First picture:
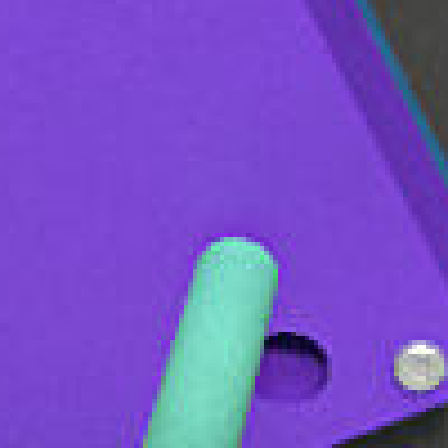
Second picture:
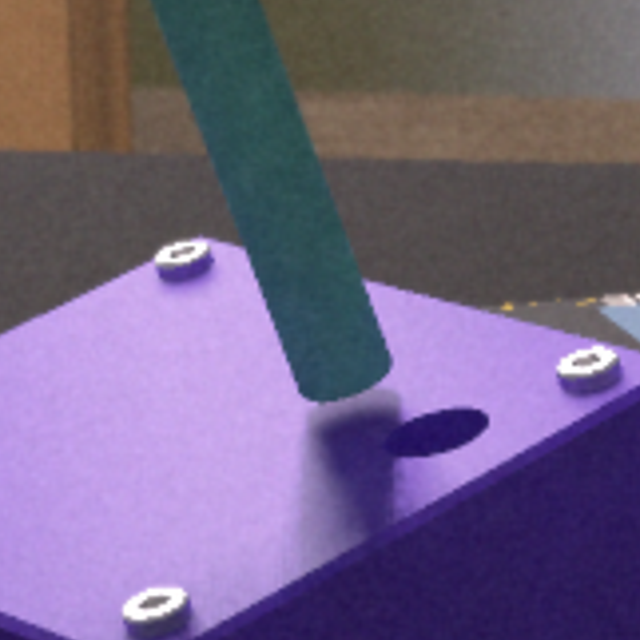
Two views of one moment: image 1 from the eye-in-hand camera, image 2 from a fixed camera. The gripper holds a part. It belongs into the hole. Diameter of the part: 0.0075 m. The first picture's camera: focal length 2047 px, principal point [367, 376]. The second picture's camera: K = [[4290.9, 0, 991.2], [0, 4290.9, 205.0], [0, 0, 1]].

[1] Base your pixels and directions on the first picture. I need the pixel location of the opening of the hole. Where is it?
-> [286, 369]

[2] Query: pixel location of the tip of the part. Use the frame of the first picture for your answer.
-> [237, 274]

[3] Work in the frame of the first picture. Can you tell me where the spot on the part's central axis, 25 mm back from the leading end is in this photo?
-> [192, 441]

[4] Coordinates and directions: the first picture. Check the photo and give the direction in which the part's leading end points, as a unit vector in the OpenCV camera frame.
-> [0.09, -0.57, 0.82]

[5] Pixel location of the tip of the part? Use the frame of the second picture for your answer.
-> [345, 376]

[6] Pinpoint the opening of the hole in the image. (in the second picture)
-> [436, 432]

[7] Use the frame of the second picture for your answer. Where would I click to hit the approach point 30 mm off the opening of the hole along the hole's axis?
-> [336, 61]

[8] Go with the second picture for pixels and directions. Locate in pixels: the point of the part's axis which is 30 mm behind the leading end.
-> [216, 29]

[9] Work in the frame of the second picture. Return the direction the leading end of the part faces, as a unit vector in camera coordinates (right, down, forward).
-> [0.25, 0.86, 0.44]

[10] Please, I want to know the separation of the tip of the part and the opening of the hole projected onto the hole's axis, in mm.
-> 2 mm

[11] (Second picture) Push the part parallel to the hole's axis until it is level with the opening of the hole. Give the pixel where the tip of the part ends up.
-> [352, 399]

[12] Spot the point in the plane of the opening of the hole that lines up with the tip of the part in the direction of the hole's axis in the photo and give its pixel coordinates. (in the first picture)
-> [238, 264]

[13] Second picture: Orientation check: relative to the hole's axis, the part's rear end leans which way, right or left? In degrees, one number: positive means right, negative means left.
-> -4

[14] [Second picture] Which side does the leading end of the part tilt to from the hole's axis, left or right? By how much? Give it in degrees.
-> right, 4 deg

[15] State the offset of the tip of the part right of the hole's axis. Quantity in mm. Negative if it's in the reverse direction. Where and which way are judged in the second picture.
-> -5

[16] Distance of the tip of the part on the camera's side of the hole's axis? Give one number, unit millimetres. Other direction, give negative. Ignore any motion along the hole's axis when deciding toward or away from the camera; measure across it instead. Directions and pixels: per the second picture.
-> -11

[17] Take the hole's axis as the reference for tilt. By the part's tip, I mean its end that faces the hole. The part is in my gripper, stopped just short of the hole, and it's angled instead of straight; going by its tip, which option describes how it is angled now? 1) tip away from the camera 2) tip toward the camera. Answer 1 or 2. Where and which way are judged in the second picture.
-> 1

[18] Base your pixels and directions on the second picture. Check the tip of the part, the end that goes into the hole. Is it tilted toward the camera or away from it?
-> Away from it
